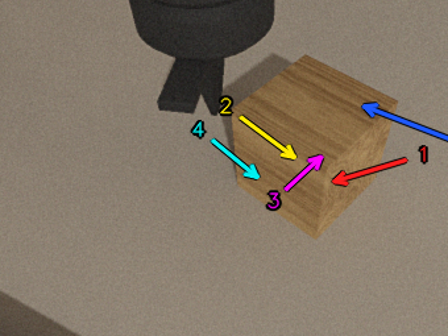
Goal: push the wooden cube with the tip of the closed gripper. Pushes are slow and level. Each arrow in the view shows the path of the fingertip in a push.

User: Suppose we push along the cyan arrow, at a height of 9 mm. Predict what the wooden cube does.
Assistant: It slides, and turns counterclockwise by about 25° (seen from above).
